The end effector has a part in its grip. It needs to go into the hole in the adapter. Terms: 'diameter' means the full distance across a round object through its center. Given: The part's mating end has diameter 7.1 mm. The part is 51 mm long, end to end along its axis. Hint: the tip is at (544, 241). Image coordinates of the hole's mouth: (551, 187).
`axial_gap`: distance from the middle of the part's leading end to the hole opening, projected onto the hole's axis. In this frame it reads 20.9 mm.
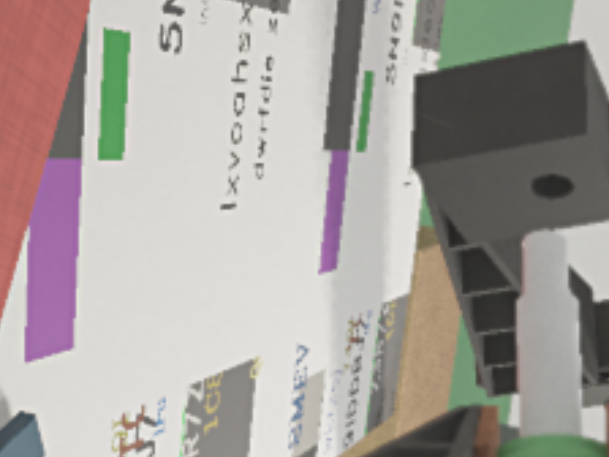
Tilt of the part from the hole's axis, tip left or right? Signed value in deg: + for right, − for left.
-1

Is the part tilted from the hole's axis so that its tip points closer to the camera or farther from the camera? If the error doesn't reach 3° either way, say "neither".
neither

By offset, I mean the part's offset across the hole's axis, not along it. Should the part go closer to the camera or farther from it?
Farther

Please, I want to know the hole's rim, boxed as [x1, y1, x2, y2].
[530, 175, 572, 198]

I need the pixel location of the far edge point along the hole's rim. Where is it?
(551, 198)

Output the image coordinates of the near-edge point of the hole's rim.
(551, 175)

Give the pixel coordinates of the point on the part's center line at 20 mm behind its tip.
(548, 356)

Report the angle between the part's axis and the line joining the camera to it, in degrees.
60

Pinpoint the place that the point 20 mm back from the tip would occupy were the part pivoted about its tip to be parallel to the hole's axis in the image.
(545, 356)

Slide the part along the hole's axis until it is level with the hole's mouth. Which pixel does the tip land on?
(543, 129)

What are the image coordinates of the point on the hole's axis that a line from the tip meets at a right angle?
(552, 291)

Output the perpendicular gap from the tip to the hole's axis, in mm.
17.7
